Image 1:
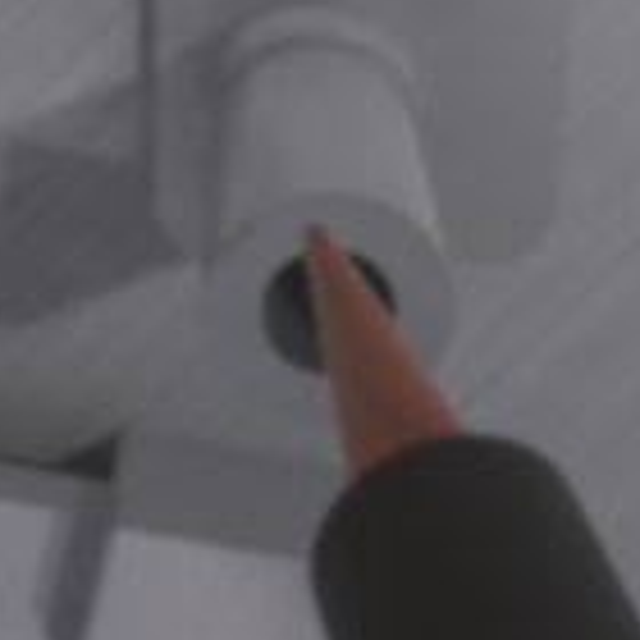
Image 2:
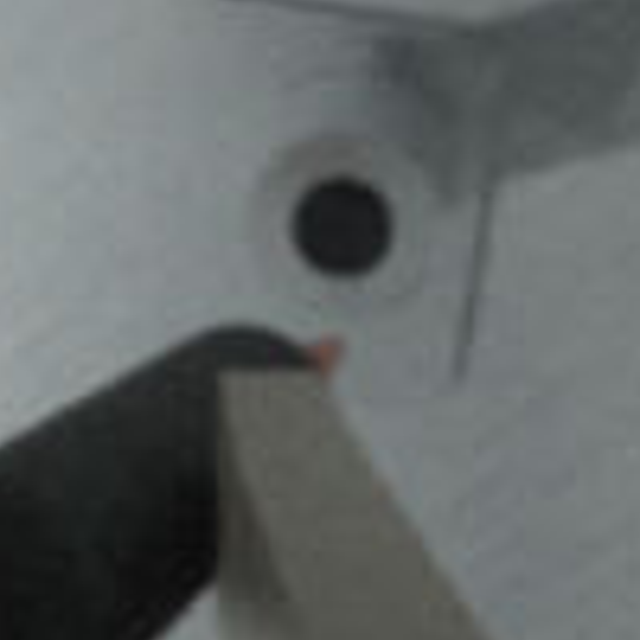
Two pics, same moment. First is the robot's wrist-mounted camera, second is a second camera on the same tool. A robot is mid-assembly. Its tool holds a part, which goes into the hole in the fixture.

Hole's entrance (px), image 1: (328, 312)
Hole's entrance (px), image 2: (342, 228)
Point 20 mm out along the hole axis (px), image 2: (332, 268)
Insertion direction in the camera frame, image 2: [0.18, -0.31, 0.93]
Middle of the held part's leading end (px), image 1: (315, 234)

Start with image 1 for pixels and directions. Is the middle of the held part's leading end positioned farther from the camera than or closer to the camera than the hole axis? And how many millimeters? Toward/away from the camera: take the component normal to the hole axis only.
Closer, 11.3 mm
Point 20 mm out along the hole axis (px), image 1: (338, 404)
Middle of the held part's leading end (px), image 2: (339, 343)

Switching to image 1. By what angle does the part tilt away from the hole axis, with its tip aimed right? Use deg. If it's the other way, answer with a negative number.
-8
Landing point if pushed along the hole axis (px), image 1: (312, 195)

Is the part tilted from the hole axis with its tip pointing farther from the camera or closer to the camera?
Closer

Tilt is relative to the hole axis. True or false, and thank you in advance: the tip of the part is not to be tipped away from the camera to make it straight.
False
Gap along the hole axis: 10.0 mm
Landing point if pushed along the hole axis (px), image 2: (344, 321)
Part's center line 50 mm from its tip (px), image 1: (456, 573)
